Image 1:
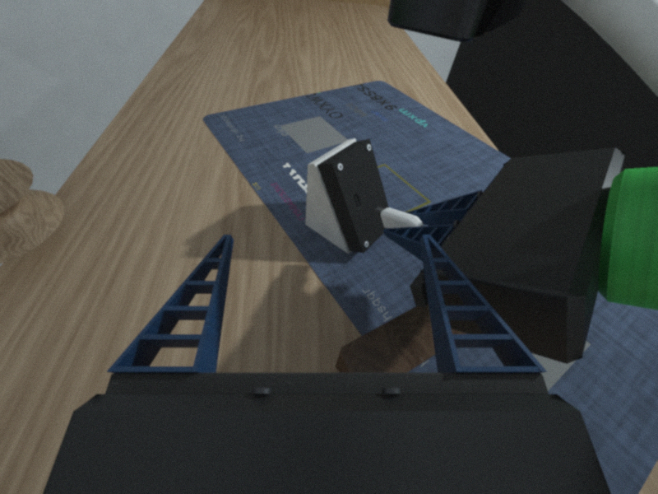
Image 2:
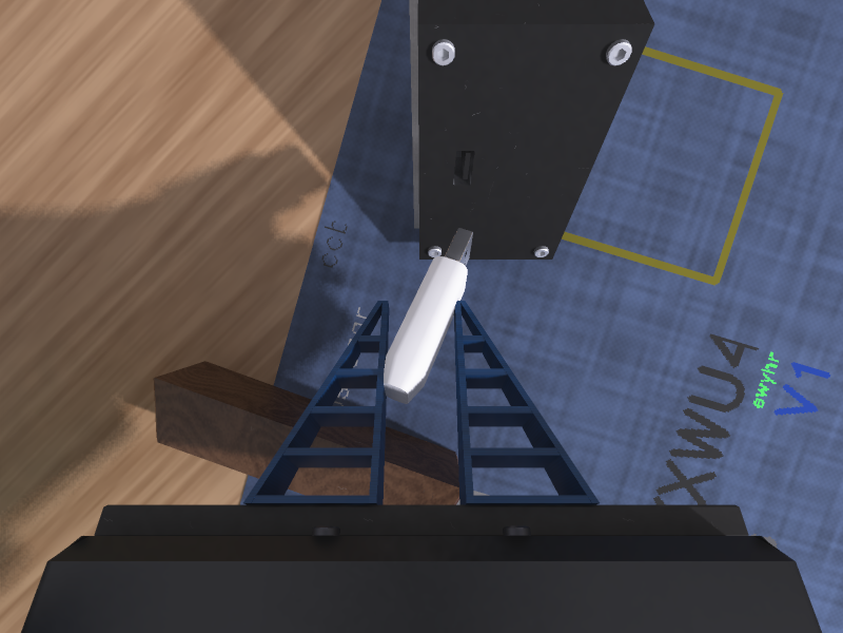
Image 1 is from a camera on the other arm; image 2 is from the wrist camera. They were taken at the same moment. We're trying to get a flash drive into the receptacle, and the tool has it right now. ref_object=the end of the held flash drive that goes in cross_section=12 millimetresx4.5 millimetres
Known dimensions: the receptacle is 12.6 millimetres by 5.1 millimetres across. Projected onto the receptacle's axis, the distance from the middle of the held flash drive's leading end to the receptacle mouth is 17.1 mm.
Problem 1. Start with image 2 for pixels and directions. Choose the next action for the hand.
Swing the flash drive's rear end 22 deg to the right and 4 deg further from the camera, pivoting on its tip. Shift the flash drive 1.2 mm to the right and 11.9 mm nearer to the camera. Then guide it straight in.

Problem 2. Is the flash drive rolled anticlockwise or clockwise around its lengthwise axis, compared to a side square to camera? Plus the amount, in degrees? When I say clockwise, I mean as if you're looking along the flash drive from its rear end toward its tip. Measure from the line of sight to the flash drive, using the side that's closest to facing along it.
anticlockwise, 11 deg

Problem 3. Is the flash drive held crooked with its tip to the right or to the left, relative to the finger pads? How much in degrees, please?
right, 22 deg

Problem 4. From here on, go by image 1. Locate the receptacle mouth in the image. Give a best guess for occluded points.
[357, 201]

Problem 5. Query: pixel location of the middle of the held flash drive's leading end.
[378, 214]

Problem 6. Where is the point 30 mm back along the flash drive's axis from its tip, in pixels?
[401, 223]

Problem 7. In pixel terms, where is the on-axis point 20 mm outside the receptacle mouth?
[377, 201]

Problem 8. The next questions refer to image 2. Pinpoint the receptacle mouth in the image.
[463, 168]

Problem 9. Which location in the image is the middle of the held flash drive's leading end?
[464, 243]

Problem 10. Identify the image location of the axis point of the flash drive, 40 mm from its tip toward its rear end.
[410, 360]

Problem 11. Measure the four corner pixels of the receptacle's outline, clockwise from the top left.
[456, 150], [475, 150], [470, 185], [453, 185]

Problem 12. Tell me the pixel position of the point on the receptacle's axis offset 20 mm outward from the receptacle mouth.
[467, 222]

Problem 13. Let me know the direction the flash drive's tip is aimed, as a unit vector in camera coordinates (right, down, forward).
[0.37, -0.80, 0.47]

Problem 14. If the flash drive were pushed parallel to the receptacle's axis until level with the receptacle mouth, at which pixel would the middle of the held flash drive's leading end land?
[461, 199]

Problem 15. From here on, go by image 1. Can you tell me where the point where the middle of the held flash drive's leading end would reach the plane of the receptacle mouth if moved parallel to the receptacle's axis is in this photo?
[362, 214]

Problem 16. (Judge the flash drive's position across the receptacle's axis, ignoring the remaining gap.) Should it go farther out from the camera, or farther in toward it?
Farther in toward the camera, 6.2 mm.

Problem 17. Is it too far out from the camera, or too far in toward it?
Too far out from the camera, 6.2 mm.
